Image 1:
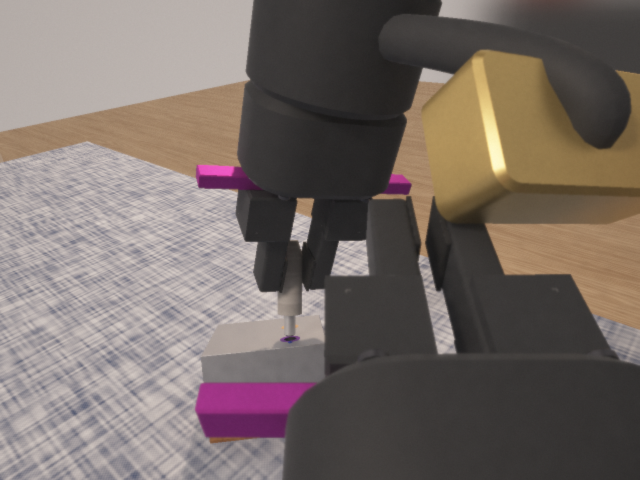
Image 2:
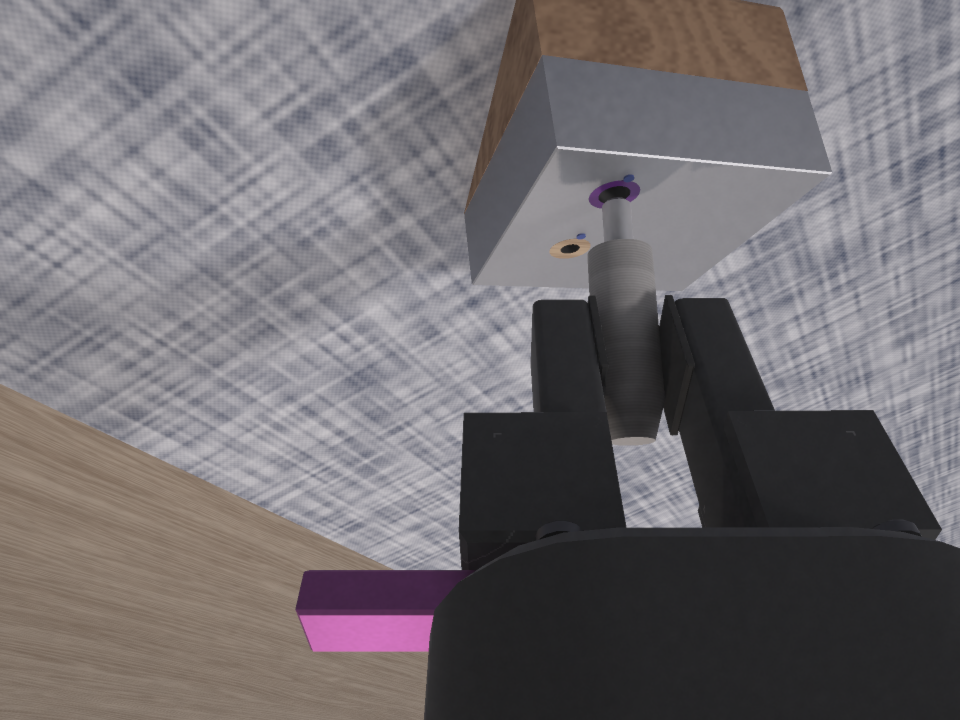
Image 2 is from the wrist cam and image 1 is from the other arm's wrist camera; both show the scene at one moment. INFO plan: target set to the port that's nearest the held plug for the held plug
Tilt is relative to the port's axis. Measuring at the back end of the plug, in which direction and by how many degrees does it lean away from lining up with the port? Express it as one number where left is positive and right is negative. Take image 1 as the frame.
-5°
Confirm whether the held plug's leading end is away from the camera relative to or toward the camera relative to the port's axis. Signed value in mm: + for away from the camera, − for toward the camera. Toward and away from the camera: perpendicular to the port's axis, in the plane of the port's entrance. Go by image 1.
0.0
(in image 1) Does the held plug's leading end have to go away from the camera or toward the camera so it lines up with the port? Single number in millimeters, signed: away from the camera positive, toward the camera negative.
0.0
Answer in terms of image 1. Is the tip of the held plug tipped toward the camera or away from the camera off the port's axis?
Toward
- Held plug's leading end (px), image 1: [289, 335]
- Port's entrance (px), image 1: [290, 338]
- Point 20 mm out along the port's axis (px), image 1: [286, 299]
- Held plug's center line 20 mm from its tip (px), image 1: [289, 295]
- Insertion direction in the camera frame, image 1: [0.08, 0.99, 0.09]
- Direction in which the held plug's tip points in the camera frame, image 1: [-0.01, 1.00, 0.04]
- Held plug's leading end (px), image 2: [616, 202]
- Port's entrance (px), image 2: [614, 194]
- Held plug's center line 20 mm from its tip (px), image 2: [622, 297]
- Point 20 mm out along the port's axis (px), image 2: [631, 288]
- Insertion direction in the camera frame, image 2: [-0.10, -0.94, 0.32]
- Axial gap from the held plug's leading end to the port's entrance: 1.7 mm
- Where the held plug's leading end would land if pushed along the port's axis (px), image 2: [614, 194]
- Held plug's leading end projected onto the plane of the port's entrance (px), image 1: [290, 339]
